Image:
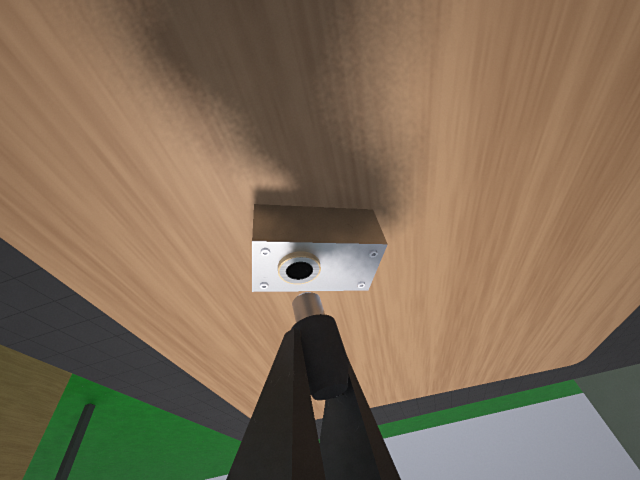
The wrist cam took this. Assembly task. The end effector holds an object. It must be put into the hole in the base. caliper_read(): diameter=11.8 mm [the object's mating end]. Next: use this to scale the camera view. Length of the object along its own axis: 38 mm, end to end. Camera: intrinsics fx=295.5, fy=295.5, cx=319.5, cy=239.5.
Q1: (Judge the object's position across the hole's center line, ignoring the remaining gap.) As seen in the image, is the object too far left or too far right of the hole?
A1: Too far right

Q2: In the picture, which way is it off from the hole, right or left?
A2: right

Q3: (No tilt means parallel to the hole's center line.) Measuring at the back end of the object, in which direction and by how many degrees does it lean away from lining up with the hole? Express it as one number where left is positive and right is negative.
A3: -7°

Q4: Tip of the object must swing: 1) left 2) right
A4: 2
